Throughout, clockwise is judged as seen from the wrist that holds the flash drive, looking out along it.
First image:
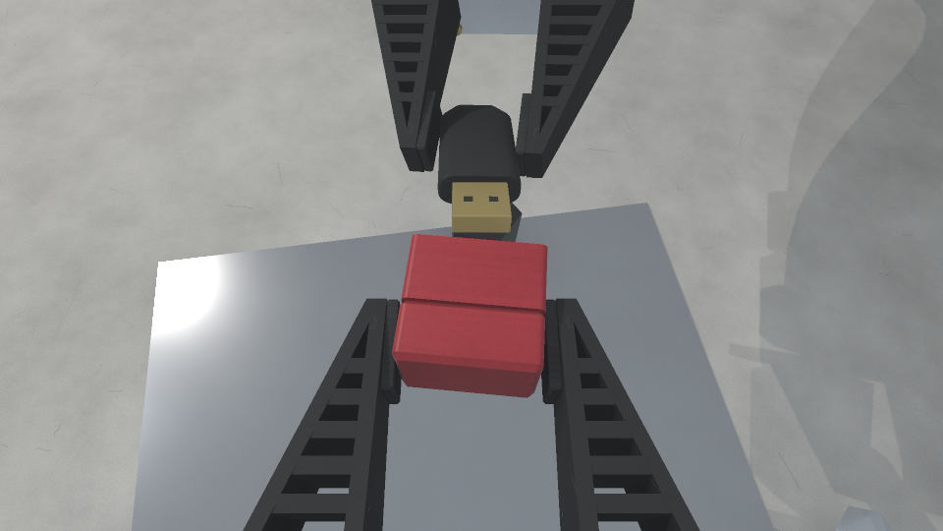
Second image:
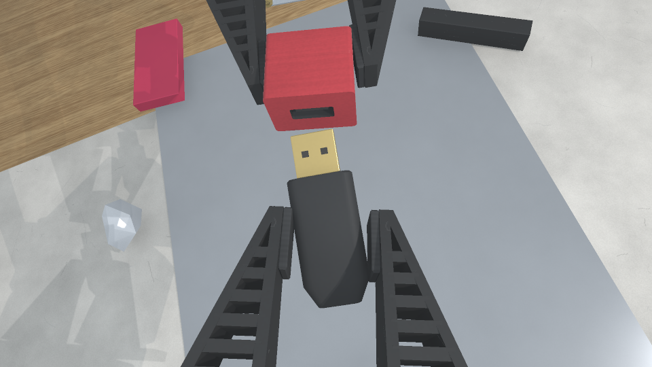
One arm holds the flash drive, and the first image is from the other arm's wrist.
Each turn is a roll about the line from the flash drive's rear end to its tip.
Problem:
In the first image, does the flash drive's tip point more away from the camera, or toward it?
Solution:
Toward
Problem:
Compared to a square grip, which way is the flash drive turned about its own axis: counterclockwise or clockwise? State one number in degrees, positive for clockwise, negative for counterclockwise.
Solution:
-4
